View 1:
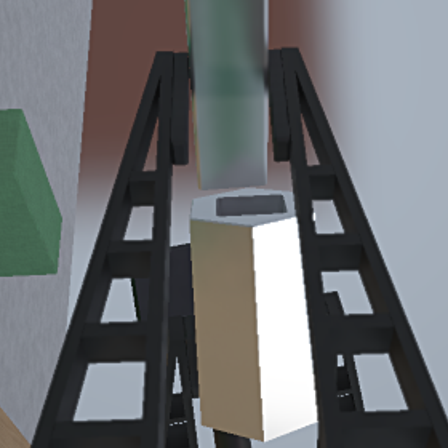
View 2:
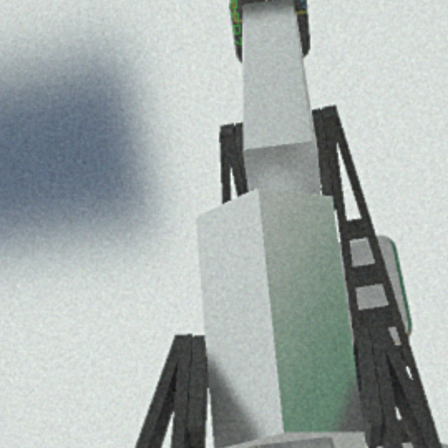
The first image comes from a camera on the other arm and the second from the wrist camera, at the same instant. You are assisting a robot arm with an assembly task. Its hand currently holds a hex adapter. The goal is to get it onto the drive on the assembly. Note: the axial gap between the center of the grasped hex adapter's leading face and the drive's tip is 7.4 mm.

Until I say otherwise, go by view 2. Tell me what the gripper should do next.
Tilt the hex adapter's tail end 2° to the left and 33° toward the viewer, pivoting on its leading end. Turn it 3° clockwise, as seen from its tail end. Move the hex adapter 3.1 mm to the right and 4.4 mm toward the viewer. Then guide it straight on.
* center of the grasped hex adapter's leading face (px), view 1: (250, 205)
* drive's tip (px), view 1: (230, 162)
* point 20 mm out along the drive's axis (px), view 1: (232, 232)
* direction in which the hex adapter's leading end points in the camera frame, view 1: [-0.05, -0.99, -0.11]
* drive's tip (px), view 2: (283, 178)
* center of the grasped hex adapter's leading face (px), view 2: (268, 223)
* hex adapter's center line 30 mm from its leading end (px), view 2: (286, 391)
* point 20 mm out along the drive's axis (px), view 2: (288, 239)
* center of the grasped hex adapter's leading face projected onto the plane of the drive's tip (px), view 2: (267, 201)
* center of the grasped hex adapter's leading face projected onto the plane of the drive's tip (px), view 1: (250, 178)
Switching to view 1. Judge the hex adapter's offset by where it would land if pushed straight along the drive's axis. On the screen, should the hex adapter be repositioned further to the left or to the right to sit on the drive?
It should be repositioned further to the left.
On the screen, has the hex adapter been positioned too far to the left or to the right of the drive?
It has been positioned too far to the right.
